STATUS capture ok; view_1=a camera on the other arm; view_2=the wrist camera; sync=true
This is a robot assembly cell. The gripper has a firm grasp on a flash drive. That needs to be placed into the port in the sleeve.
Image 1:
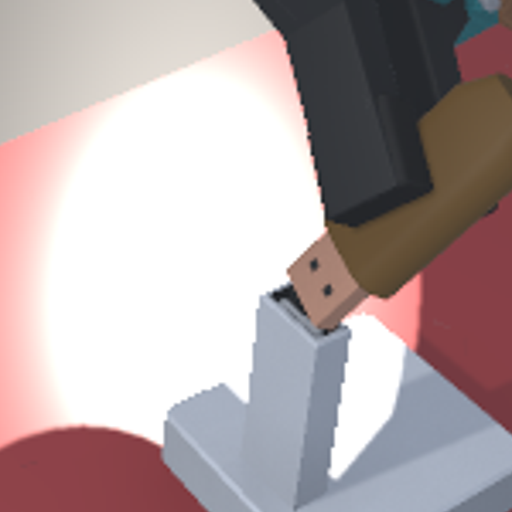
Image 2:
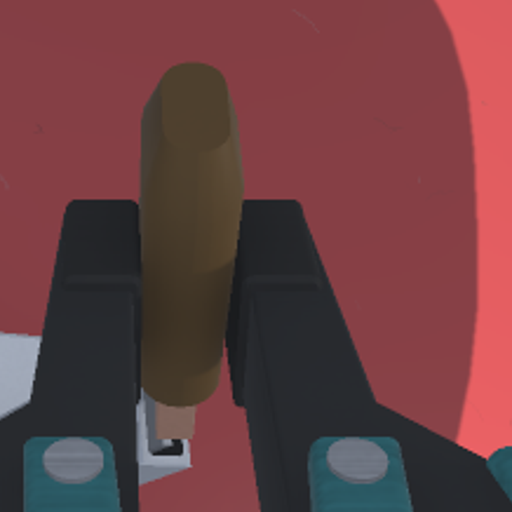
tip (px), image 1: (307, 300)
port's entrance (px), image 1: (304, 310)
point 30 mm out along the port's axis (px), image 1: (324, 166)
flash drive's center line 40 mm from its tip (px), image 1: (477, 143)
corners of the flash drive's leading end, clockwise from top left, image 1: (283, 269), (301, 273), (331, 331), (313, 328)
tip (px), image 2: (172, 398)
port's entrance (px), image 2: (161, 405)
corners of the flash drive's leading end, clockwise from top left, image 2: (153, 359), (188, 359), (192, 440), (155, 440)
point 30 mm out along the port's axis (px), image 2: (315, 337)
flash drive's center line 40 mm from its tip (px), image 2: (189, 177)
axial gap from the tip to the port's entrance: 2.5 mm
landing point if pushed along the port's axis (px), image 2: (161, 403)
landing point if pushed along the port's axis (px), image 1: (305, 311)
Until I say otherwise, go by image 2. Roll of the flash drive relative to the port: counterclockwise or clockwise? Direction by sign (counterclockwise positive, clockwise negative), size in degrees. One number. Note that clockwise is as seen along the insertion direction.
-10
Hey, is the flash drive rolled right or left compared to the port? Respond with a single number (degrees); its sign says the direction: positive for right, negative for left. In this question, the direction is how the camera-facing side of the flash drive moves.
-10
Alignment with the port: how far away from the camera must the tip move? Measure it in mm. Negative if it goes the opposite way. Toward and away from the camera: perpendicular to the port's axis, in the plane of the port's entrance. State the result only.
-0.1
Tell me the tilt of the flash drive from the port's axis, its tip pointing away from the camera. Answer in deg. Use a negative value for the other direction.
20
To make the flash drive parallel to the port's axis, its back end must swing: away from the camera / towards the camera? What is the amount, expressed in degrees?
away, 20 deg
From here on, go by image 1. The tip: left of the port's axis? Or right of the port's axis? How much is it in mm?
right, 0.2 mm
